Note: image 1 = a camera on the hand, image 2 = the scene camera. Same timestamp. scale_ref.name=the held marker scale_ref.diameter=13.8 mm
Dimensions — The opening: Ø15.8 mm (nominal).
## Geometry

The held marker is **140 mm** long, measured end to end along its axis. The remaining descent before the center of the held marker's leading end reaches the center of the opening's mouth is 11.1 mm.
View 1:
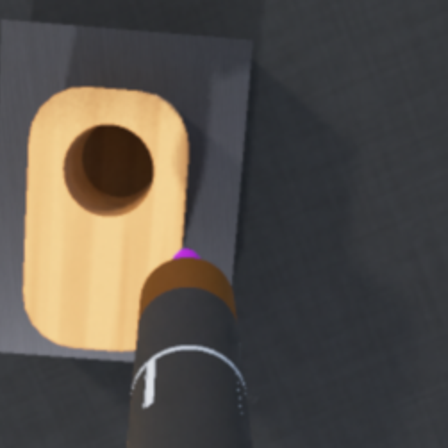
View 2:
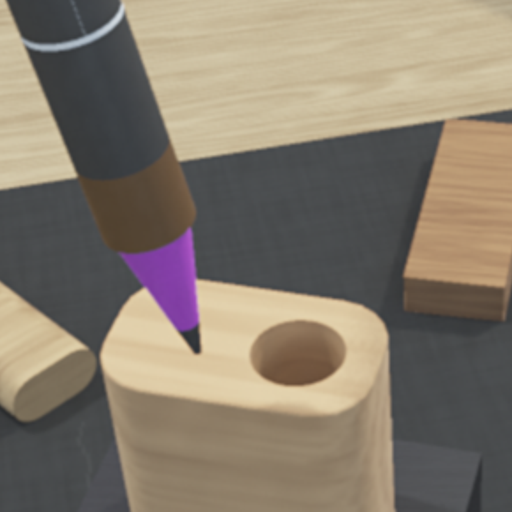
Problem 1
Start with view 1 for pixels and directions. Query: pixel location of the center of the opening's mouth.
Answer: [108, 170]
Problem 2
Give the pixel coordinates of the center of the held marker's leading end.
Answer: [185, 249]
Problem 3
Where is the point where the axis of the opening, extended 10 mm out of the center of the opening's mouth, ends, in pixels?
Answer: [105, 174]
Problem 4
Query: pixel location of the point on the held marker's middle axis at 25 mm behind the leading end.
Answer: [186, 301]
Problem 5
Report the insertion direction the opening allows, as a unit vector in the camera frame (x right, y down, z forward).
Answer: [-0.01, -0.27, 0.96]
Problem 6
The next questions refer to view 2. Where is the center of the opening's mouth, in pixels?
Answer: [298, 352]
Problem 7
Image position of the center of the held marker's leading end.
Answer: [197, 352]
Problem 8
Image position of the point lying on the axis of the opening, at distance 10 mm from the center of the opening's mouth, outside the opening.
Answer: [294, 306]
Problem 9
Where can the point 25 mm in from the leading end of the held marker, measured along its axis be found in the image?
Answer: [149, 224]
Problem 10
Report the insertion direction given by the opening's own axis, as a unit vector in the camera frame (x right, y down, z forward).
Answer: [-0.01, 0.73, 0.68]
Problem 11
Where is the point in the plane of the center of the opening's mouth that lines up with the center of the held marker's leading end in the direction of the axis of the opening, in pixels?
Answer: [205, 402]
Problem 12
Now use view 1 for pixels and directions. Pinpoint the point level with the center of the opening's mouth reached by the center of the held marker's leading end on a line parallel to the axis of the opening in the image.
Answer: [185, 241]
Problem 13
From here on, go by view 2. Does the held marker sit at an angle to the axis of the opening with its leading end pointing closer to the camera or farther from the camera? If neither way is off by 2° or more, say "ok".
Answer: closer
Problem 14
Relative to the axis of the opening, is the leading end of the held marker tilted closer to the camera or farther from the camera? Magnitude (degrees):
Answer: 3° closer
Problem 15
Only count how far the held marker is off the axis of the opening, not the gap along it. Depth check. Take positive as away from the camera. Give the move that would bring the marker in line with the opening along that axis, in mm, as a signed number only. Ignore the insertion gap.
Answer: +9.0
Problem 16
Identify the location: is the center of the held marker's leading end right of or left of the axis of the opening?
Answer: left
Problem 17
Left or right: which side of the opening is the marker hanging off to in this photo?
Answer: left
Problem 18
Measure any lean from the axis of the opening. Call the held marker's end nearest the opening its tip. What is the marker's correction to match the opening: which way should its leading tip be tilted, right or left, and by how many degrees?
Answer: Left, 10 degrees
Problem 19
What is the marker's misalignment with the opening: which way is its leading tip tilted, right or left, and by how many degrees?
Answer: Right, 10 degrees
